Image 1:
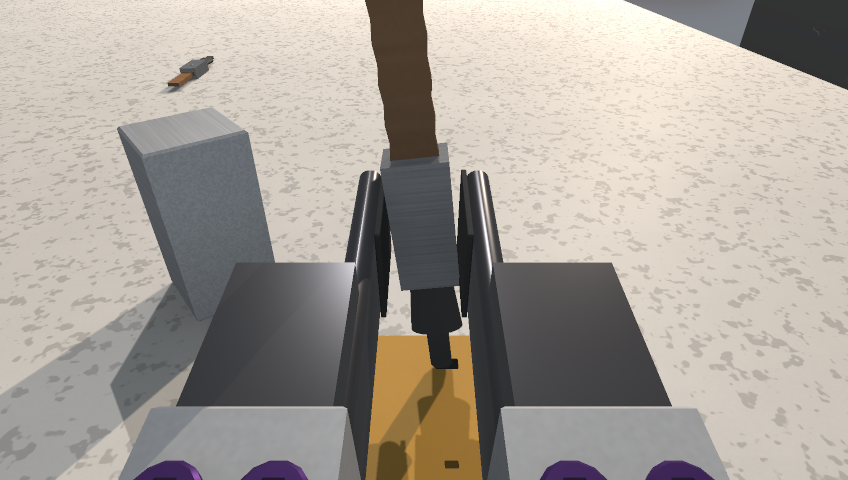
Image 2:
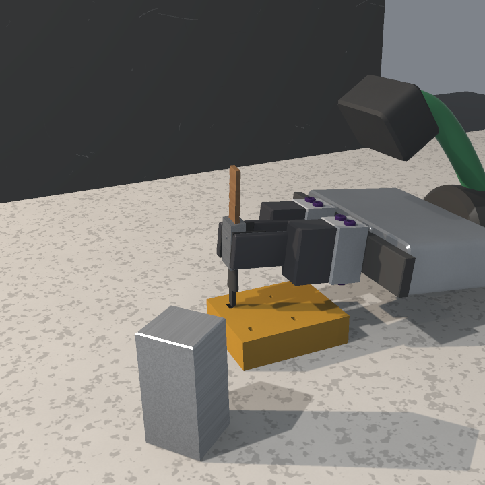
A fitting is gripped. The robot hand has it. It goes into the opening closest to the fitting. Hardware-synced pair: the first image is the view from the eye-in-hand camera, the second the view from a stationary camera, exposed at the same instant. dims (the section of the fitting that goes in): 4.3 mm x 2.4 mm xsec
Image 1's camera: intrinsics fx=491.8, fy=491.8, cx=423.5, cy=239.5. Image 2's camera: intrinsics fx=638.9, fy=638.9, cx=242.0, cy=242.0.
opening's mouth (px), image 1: (446, 363)
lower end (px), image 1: (441, 365)
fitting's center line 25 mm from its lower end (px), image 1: (429, 270)
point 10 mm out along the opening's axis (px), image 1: (447, 329)
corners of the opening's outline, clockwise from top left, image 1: (435, 358), (457, 358), (458, 369), (435, 369)
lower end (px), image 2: (232, 305)
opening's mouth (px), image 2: (230, 305)
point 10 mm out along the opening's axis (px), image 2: (229, 288)
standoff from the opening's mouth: 1 mm
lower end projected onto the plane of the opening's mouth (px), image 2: (232, 306)
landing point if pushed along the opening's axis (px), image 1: (441, 366)
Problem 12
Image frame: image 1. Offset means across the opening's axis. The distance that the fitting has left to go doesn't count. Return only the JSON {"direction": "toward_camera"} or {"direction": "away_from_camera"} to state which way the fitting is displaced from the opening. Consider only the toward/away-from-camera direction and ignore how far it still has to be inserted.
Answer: {"direction": "toward_camera"}
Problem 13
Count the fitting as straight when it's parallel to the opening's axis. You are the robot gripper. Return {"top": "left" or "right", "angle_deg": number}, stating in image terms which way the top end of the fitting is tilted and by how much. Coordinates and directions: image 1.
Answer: {"top": "left", "angle_deg": 6}
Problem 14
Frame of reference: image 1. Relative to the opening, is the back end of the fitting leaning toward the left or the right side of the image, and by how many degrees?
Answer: Toward the left side, 6 degrees
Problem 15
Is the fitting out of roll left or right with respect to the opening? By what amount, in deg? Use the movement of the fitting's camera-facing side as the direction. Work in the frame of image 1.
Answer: 0°
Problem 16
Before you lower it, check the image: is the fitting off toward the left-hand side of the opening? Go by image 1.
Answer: Yes
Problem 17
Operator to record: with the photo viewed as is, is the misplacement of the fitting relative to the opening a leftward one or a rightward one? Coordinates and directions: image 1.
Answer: Leftward
